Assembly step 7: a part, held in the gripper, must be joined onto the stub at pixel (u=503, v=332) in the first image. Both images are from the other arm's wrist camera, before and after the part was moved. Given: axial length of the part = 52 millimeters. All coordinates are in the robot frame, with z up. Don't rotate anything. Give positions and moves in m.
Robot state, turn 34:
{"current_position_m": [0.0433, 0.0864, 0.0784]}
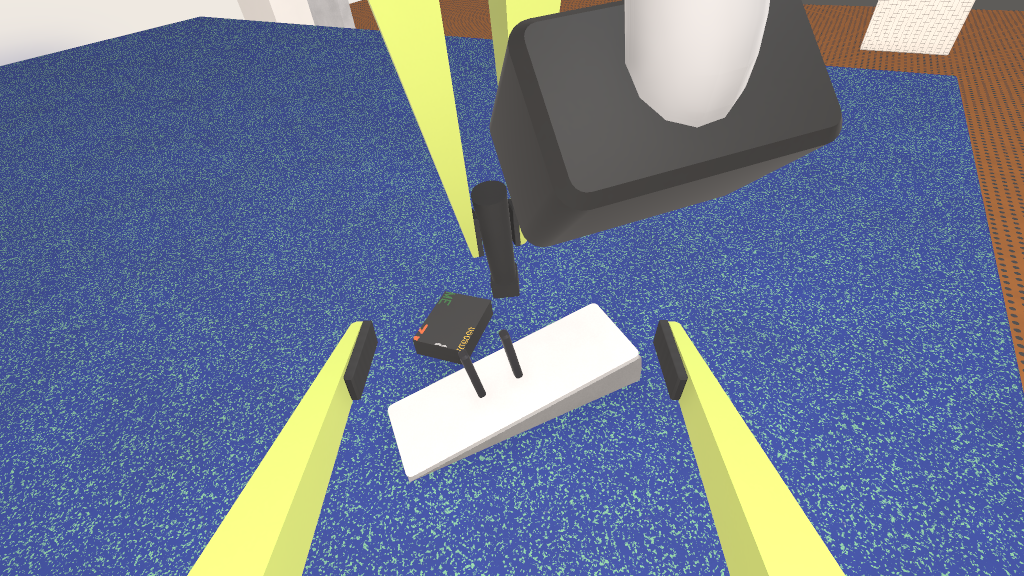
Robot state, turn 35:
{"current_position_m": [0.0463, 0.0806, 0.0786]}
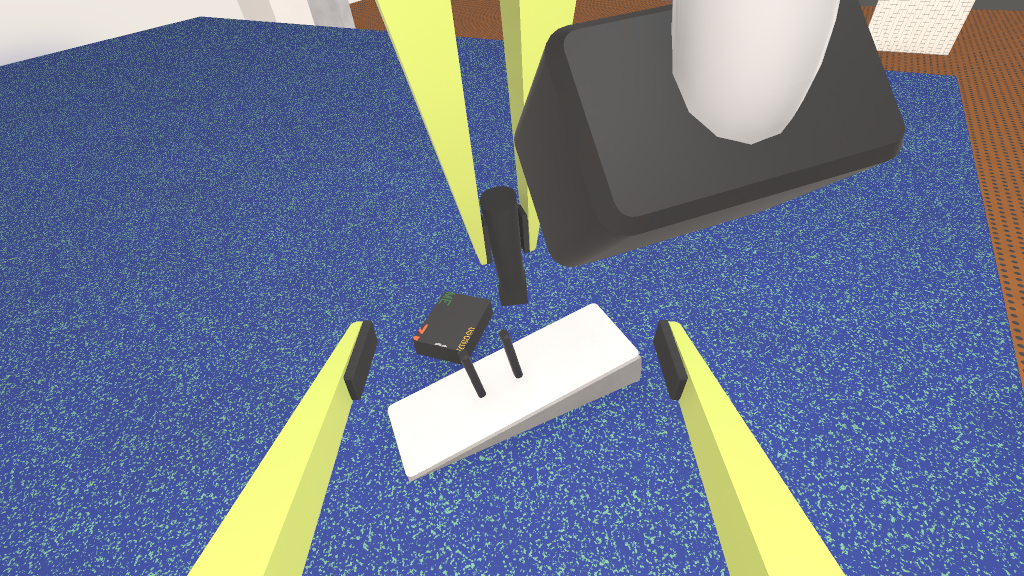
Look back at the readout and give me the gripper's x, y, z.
[0.0463, 0.0806, 0.0786]

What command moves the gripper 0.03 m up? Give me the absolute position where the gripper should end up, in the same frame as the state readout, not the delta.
[0.0463, 0.0806, 0.1086]

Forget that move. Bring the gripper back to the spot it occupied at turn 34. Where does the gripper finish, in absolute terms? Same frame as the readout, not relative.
[0.0433, 0.0864, 0.0784]
